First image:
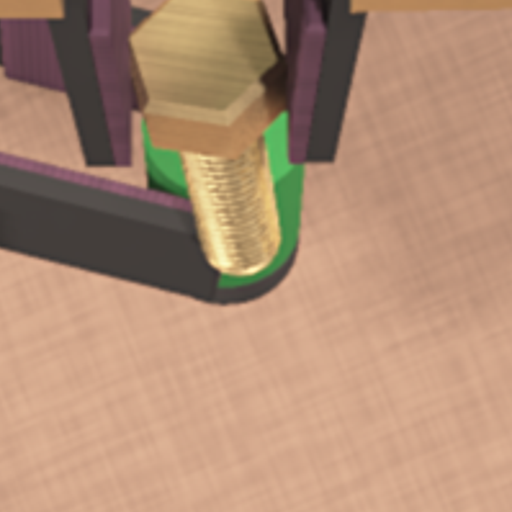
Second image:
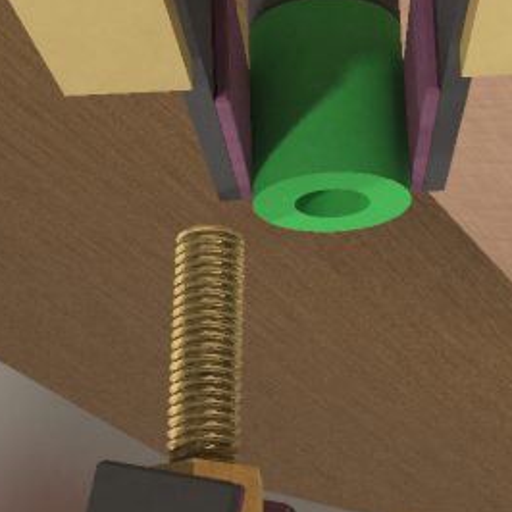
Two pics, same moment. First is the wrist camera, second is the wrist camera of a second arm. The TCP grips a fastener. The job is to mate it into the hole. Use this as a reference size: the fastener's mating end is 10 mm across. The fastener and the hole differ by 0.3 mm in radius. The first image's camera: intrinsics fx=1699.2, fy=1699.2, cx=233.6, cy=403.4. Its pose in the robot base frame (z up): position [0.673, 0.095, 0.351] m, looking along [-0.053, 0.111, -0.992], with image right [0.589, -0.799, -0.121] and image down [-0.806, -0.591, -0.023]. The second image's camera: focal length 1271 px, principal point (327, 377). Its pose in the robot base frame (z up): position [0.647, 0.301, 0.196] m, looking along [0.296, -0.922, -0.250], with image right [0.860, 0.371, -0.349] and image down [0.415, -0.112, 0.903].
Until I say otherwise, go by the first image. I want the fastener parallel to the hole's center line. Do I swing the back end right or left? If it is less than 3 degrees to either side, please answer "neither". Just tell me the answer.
right
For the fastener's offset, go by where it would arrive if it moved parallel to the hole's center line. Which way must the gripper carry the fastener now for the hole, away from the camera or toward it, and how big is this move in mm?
Away from the camera, 18.5 mm.
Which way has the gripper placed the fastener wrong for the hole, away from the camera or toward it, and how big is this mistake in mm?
Toward the camera, 18.5 mm.
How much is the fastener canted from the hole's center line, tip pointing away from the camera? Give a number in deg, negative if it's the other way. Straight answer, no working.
1
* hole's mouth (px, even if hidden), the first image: (224, 124)
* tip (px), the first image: (241, 241)
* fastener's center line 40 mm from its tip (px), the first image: (205, 64)
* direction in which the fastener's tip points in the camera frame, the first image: [0.10, 0.37, 0.92]
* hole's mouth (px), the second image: (332, 203)
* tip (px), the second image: (210, 238)
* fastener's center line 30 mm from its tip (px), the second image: (203, 440)
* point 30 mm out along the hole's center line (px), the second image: (341, 416)
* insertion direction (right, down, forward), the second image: [-0.04, -0.97, 0.24]
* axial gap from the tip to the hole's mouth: 2.0 mm
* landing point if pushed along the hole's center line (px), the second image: (210, 225)
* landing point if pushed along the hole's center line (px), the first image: (241, 248)
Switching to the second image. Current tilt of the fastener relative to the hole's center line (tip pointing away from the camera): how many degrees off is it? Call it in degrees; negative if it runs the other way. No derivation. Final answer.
5
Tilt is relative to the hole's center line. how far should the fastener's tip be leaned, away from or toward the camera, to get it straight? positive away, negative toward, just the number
-5°
